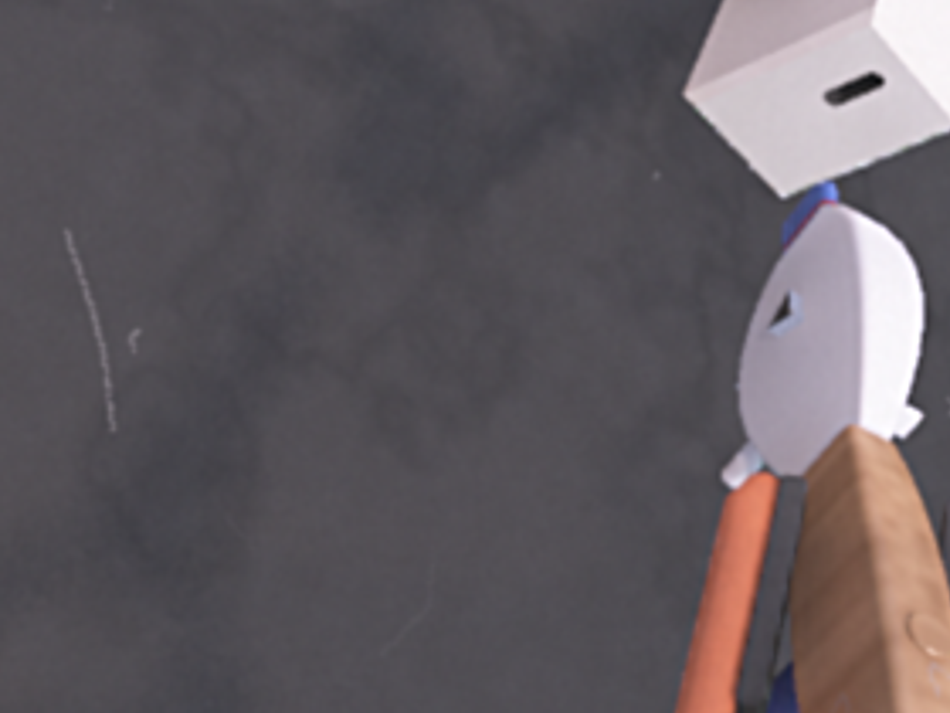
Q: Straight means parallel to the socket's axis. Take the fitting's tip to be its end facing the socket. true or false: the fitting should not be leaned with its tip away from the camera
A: true
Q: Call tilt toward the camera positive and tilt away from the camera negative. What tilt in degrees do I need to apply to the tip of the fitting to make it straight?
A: +21°
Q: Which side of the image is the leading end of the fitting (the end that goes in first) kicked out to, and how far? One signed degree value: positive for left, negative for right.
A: 12°
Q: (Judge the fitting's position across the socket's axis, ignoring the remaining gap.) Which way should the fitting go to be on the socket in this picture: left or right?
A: right
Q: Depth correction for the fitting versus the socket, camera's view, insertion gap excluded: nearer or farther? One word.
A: nearer
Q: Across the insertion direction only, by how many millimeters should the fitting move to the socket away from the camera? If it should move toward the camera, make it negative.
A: -1.1 mm
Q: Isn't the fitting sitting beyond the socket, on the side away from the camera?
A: Yes
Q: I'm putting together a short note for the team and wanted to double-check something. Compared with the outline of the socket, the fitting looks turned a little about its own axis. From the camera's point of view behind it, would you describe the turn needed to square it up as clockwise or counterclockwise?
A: Clockwise
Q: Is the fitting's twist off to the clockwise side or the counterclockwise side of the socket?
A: counterclockwise
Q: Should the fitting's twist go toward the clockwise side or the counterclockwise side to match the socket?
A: clockwise
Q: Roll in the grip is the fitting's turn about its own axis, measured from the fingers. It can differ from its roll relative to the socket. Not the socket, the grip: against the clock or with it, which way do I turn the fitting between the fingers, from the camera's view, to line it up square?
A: against
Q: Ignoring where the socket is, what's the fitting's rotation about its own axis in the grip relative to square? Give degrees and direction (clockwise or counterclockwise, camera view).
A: 29° clockwise
